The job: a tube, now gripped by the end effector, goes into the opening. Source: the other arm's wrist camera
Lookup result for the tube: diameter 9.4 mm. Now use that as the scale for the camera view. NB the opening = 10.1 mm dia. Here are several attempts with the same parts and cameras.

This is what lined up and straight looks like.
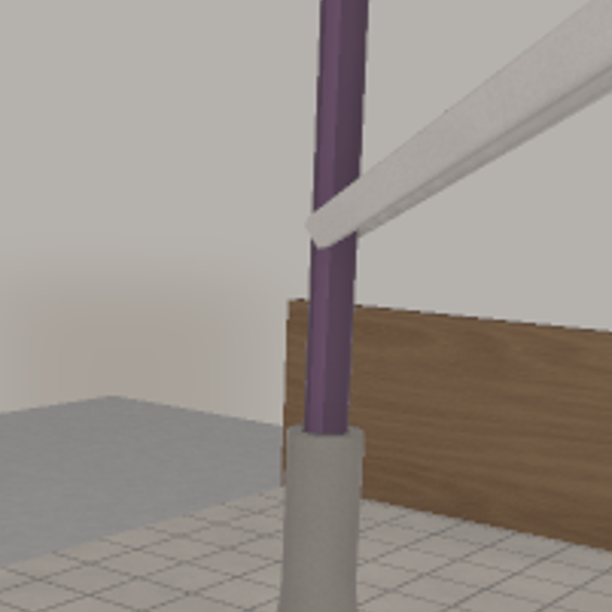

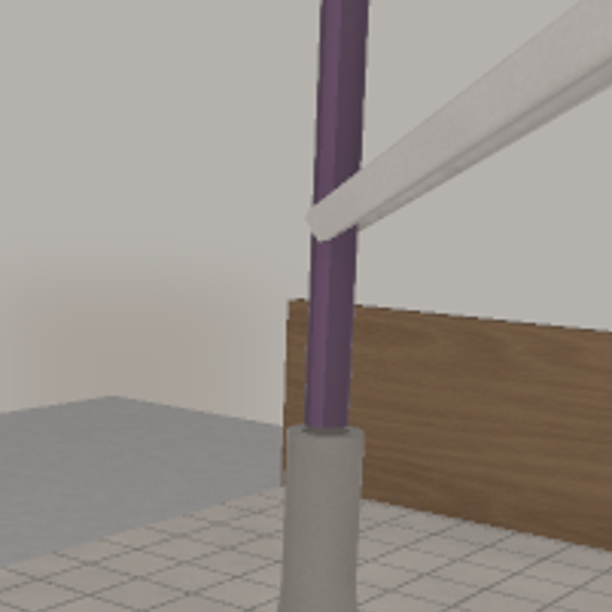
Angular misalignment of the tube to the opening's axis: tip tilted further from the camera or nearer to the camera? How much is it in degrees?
0°

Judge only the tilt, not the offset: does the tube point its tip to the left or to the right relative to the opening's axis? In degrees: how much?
0°

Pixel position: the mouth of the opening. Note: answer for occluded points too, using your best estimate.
[325, 430]

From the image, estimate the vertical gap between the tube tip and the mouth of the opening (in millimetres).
1 mm

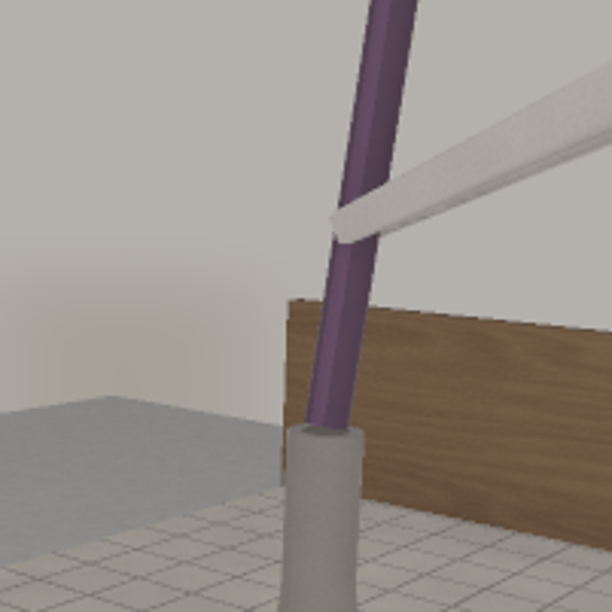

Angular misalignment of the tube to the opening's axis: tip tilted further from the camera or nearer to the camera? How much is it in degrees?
nearer, 3°

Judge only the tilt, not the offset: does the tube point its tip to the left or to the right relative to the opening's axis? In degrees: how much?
left, 6°

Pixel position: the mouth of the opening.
[325, 430]

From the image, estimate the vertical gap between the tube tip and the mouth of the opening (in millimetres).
1 mm

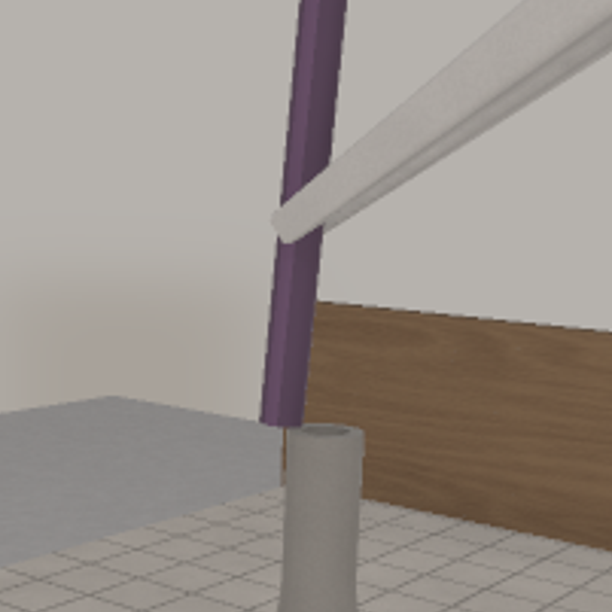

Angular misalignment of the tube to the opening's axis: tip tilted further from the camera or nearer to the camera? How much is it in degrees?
0°

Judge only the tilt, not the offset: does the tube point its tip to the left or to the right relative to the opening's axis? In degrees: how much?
left, 4°

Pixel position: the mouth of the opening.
[325, 430]

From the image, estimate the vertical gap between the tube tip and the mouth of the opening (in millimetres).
0 mm

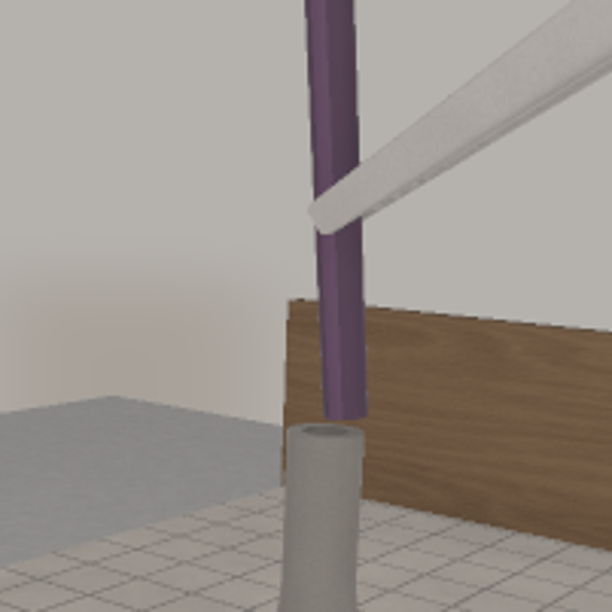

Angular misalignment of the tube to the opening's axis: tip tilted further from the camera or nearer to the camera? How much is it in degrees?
further, 4°

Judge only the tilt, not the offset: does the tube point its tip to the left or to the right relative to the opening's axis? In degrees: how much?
right, 5°

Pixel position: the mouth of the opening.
[325, 430]

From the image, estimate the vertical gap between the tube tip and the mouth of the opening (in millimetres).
4 mm

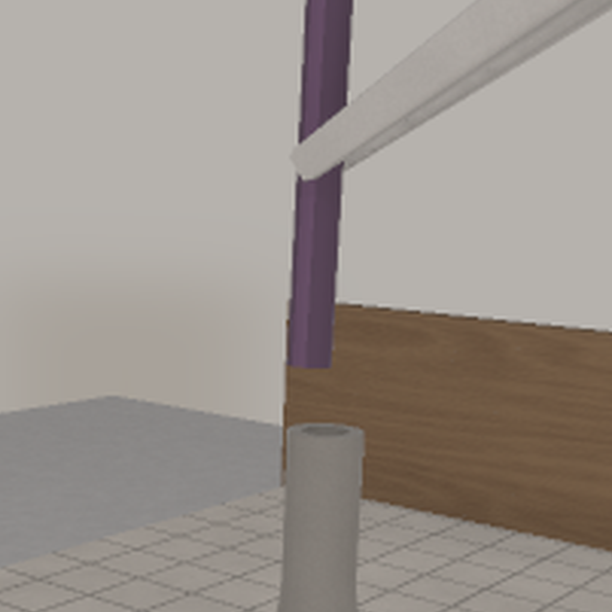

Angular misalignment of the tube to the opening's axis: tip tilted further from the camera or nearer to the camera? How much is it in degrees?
nearer, 3°

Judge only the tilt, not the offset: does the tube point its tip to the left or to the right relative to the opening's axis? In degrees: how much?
left, 1°

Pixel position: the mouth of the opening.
[325, 430]

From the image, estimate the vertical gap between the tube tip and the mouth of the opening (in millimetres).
13 mm

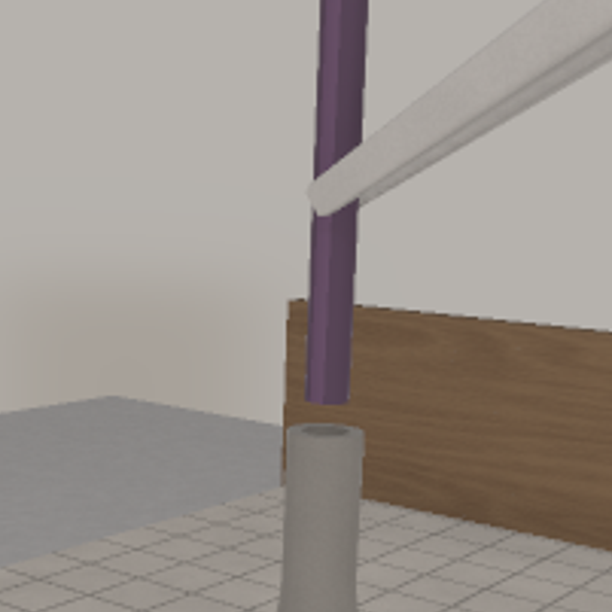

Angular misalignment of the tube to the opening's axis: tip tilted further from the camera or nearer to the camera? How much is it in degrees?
0°

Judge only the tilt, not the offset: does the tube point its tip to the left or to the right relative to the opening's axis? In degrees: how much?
0°

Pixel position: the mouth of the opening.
[325, 430]

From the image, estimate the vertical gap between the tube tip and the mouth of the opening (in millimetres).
6 mm

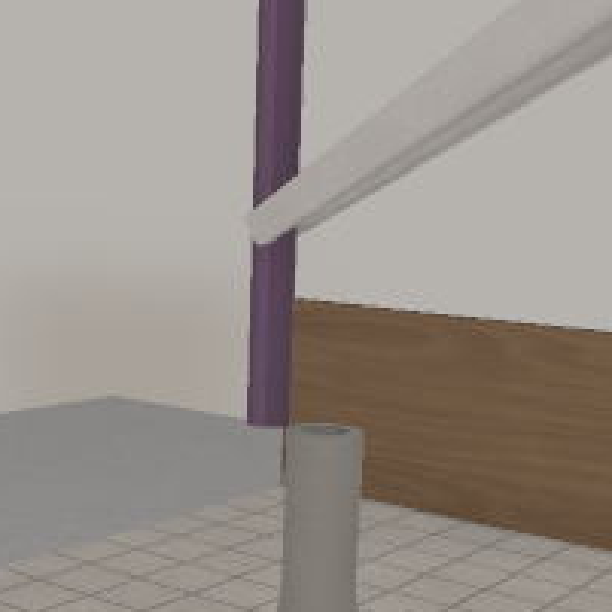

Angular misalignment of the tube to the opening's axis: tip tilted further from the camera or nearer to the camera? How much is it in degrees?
0°

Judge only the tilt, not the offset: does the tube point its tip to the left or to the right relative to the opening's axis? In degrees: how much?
0°

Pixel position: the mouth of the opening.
[325, 430]

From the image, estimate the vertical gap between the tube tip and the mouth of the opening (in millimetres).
0 mm
